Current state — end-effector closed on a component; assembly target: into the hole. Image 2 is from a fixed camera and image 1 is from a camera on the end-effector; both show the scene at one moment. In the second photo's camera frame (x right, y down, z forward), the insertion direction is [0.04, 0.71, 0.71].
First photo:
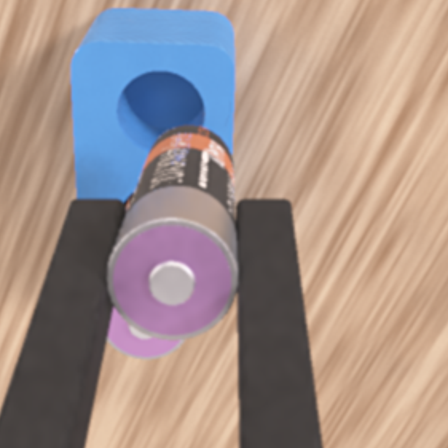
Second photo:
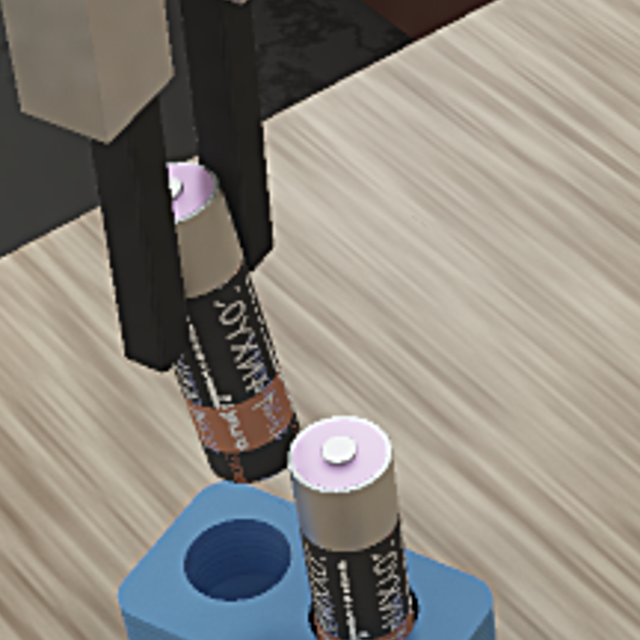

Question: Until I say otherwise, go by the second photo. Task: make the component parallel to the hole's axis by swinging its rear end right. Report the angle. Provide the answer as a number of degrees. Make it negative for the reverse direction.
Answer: 7
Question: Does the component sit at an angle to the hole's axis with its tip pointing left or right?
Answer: right
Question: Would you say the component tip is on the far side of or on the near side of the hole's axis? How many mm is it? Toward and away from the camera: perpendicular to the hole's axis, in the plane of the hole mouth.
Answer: far side, 5 mm
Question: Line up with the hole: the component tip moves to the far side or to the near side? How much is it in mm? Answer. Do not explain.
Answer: near side, 5 mm
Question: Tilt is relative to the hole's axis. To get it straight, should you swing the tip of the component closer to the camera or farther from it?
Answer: farther
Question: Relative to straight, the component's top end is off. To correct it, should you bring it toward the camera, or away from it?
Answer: toward
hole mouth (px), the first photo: (161, 113)
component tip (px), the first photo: (190, 167)
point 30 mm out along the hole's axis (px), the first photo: (151, 156)
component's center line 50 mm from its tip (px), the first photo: (178, 238)
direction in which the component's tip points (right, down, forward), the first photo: [-0.01, -0.27, 0.96]
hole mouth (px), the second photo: (237, 559)
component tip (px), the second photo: (256, 450)
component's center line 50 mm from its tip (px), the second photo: (193, 271)
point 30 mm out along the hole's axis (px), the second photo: (219, 468)
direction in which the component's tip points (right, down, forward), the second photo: [0.18, 0.74, 0.64]
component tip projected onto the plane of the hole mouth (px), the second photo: (272, 536)
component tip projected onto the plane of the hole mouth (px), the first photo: (194, 125)
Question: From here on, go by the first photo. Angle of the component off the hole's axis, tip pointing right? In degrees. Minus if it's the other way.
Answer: 1
